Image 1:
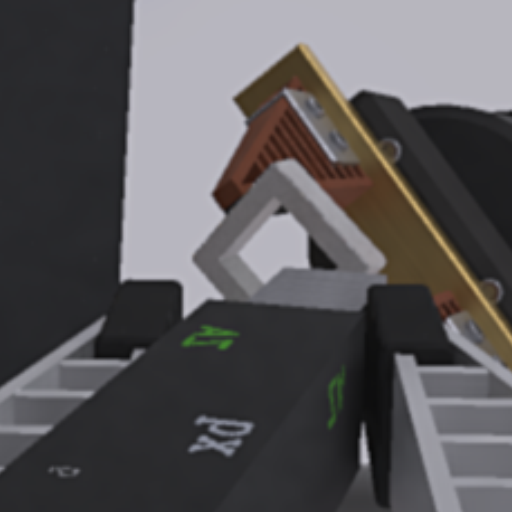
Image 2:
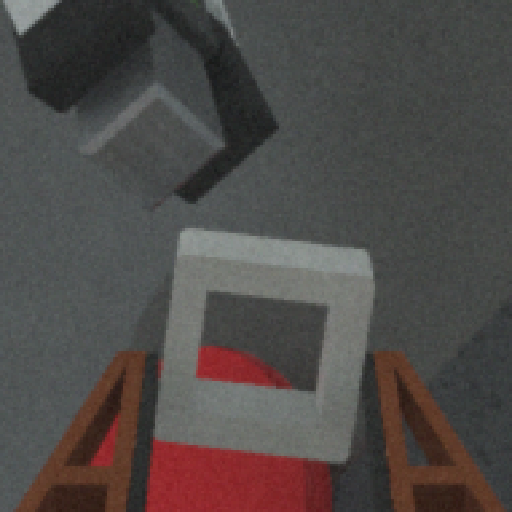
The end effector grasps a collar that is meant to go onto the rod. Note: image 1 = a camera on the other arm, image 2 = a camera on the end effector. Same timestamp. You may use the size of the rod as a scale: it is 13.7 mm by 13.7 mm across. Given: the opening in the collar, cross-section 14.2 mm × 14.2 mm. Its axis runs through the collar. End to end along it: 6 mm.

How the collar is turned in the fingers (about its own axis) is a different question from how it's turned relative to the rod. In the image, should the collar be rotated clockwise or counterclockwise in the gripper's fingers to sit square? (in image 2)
counterclockwise
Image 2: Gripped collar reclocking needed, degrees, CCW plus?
+8°
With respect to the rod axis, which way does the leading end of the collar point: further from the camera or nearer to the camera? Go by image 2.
Further
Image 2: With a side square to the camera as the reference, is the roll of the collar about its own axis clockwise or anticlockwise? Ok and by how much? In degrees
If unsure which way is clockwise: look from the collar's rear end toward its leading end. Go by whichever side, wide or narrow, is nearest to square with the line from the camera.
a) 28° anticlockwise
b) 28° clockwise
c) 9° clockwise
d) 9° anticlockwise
c
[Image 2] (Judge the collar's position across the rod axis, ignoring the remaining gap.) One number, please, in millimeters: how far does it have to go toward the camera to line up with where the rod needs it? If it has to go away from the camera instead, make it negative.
+11.0 mm
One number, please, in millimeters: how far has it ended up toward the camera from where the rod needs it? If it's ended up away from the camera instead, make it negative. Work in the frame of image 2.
-11.0 mm
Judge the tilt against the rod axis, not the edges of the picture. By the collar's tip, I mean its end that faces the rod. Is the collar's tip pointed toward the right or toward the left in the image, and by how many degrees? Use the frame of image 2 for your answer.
Toward the right, 8°
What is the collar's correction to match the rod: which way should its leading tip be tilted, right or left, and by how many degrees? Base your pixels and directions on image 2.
Left, 8 degrees
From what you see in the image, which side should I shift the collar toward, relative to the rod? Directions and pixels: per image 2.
The left
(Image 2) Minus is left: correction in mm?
-8.2 mm
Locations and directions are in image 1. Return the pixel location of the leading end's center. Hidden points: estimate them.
(276, 263)
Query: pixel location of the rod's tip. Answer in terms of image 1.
(335, 319)
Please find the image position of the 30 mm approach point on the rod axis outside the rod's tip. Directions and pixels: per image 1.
(377, 268)
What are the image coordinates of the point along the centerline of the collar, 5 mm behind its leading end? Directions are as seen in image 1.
(292, 257)
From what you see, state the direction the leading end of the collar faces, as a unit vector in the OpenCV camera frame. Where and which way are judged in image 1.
[-0.48, 0.15, -0.86]
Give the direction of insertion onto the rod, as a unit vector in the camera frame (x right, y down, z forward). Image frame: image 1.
[-0.27, 0.20, -0.94]
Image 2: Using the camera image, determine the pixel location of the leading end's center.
(262, 327)
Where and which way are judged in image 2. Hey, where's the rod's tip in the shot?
(154, 153)
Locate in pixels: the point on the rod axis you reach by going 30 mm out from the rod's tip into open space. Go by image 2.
(181, 314)
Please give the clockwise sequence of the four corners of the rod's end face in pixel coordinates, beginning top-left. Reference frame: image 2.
(91, 155), (157, 96), (216, 151), (151, 208)
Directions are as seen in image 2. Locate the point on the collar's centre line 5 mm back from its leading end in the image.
(263, 353)
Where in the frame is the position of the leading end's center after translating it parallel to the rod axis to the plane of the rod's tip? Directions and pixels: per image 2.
(231, 208)
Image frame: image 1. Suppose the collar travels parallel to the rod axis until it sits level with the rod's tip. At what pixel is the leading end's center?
(235, 300)
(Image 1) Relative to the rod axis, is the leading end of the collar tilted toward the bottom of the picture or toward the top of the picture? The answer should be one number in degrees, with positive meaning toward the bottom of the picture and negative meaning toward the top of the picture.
-2
